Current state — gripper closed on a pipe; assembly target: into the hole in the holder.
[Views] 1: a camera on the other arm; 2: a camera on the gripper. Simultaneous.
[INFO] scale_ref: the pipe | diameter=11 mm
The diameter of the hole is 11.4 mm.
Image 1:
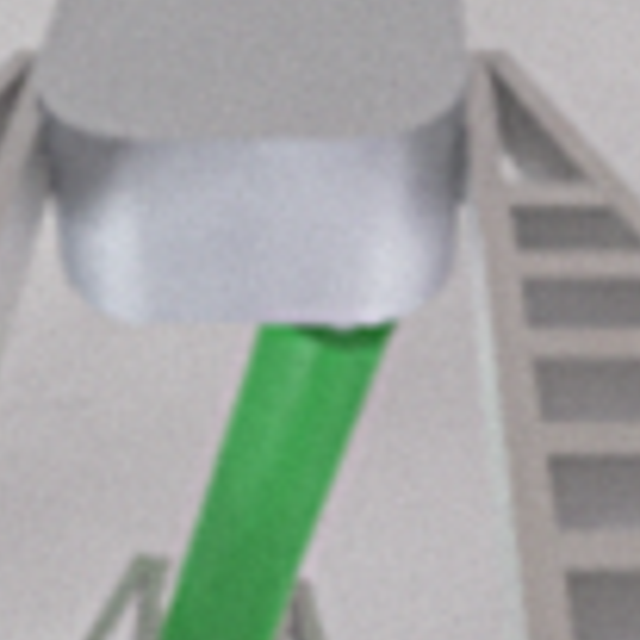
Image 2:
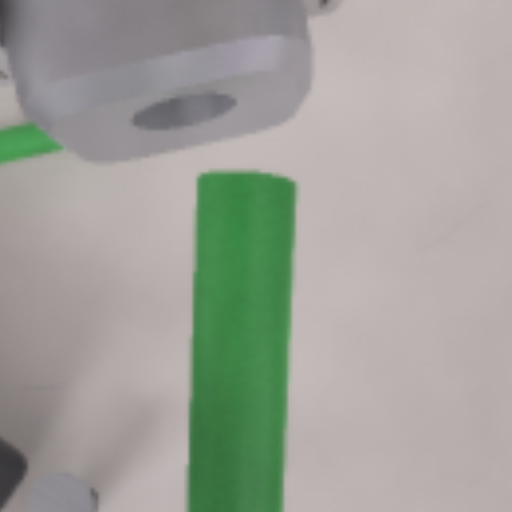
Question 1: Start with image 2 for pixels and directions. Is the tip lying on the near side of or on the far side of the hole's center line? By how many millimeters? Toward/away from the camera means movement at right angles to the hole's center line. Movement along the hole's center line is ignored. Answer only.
far side, 1.2 mm
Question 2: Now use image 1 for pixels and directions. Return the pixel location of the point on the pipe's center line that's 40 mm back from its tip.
(231, 590)
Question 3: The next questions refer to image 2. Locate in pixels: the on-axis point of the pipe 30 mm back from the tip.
(237, 453)
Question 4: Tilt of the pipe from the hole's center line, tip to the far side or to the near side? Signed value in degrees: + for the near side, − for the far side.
-1.2
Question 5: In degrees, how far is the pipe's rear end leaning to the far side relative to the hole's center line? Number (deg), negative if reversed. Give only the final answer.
-1.2
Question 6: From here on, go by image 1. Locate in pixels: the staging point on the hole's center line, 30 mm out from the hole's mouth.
(282, 479)
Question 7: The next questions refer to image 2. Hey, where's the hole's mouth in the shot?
(183, 112)
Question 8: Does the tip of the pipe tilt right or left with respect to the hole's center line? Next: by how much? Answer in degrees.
right, 15.0 degrees
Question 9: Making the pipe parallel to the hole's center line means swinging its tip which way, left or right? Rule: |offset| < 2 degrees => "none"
left
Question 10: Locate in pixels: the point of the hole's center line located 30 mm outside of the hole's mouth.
(246, 386)
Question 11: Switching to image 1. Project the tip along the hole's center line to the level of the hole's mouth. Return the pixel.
(335, 225)
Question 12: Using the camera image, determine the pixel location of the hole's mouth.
(272, 238)
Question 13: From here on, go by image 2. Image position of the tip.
(247, 182)
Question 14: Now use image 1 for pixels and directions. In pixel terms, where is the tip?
(335, 297)
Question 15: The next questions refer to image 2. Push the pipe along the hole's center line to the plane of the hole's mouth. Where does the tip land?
(230, 105)
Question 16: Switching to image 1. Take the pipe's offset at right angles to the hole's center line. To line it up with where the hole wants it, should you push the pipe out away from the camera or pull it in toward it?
Pull in
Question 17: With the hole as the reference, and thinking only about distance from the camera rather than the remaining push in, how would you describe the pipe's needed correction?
Closer to the camera
